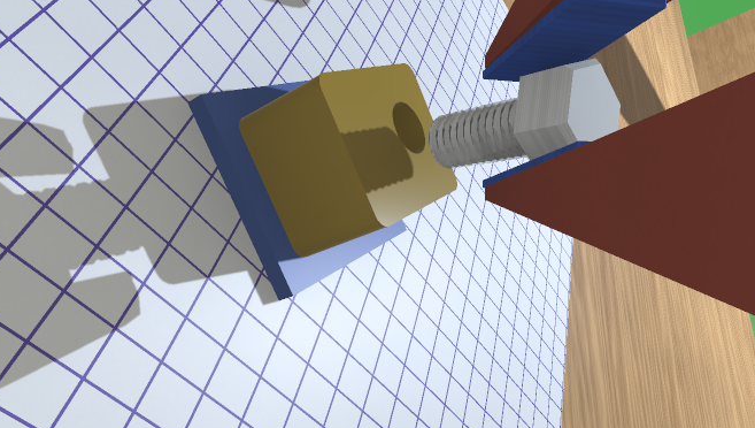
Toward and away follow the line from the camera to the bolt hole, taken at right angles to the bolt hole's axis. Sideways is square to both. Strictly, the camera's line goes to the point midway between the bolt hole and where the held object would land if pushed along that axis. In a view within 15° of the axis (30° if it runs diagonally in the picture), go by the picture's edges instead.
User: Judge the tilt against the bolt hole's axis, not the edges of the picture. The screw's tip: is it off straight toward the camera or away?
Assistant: Away, by 18°.

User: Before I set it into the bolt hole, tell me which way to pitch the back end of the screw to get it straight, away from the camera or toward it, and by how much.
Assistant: Away from the camera by 18°

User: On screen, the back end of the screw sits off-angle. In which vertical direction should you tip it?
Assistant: Up

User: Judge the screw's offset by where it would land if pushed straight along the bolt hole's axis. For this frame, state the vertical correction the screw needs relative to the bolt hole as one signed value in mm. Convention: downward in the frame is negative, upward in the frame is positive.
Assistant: +6.1 mm
